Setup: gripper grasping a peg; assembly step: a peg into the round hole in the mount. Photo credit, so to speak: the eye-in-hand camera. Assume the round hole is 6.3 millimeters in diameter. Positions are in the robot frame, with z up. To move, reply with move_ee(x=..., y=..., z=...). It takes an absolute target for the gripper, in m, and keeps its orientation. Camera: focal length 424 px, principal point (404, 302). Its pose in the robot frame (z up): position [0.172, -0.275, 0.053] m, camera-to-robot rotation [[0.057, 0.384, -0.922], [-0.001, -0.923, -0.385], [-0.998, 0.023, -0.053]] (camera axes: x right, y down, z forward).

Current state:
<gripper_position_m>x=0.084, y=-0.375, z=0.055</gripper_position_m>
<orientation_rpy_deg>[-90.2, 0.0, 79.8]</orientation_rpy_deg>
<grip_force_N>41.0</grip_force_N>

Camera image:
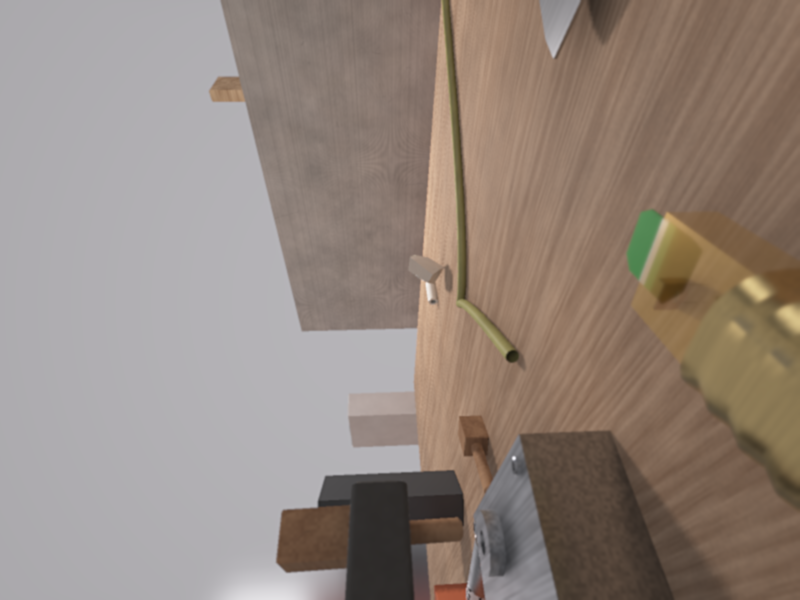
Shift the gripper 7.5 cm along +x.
move_ee(x=0.159, y=-0.375, z=0.055)
